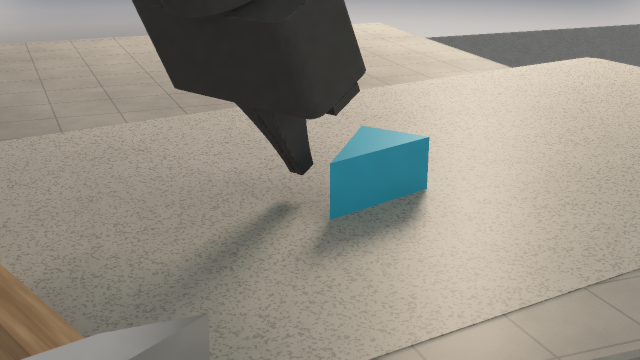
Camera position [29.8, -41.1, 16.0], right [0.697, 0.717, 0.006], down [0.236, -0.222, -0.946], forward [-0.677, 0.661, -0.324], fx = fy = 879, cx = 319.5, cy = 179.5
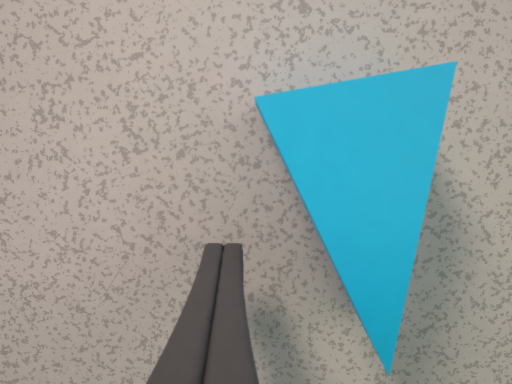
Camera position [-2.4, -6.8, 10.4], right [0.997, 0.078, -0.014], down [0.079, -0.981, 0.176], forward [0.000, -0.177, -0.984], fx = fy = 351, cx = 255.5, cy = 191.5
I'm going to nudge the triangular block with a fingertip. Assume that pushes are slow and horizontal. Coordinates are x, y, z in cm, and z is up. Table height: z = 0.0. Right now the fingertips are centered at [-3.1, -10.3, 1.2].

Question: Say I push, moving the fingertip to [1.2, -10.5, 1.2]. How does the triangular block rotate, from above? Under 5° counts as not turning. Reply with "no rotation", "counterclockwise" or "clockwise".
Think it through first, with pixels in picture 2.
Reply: The push goes from [224, 254] to [379, 275].
In picture 2, it goes mostly right.
The center of mass is at [350, 179].
The push's line passes below the center of mass.
Pushing right, below the center of mass, turns it counterclockwise.
Answer: counterclockwise
